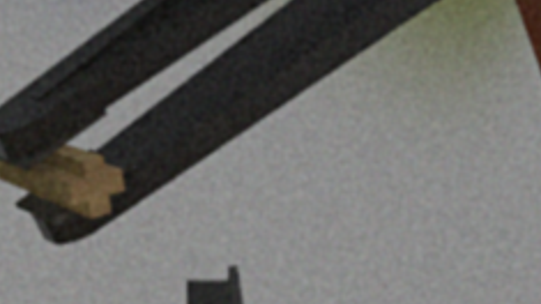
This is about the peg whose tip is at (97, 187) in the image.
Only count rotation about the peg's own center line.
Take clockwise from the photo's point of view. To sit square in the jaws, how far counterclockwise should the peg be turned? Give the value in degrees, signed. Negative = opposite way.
20
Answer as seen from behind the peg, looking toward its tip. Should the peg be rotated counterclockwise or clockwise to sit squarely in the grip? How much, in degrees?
20° clockwise
